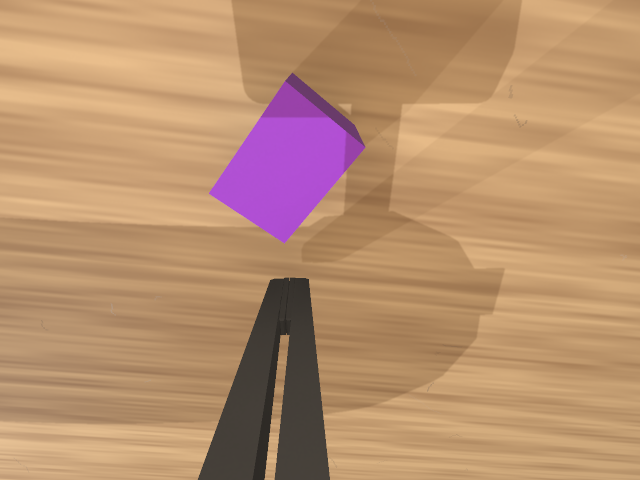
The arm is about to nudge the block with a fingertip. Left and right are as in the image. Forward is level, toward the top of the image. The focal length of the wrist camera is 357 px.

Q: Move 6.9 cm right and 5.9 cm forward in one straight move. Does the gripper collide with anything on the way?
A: No.

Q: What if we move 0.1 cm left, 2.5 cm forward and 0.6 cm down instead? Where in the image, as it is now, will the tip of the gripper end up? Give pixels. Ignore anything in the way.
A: (285, 217)
